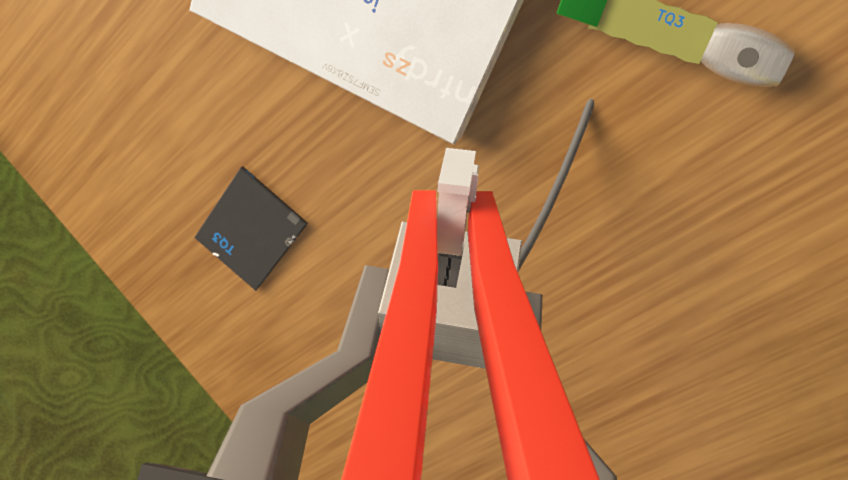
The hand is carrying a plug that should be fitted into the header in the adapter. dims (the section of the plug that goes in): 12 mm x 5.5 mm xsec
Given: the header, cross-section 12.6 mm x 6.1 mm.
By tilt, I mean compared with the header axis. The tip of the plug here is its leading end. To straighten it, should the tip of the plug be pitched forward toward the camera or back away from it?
The tip should be pitched back away from the camera.
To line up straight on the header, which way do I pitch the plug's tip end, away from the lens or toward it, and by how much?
Away from the lens, 19°
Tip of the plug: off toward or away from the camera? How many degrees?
Toward, 19°
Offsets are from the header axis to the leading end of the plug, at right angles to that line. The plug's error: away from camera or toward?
Toward the camera.
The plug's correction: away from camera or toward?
Away from the camera.
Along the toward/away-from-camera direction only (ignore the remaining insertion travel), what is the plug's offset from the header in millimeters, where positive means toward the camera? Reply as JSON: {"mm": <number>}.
{"mm": 6}
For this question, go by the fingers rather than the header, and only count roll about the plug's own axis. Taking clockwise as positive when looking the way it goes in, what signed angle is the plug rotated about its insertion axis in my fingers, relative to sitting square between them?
8°
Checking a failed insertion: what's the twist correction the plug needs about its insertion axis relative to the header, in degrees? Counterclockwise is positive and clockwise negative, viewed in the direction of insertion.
-3°
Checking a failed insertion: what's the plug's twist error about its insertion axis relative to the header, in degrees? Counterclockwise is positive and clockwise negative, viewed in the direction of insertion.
3°
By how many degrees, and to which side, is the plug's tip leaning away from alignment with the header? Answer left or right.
2 degrees, left
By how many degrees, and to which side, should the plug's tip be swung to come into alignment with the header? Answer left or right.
2 degrees, right
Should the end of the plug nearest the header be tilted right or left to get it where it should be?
right
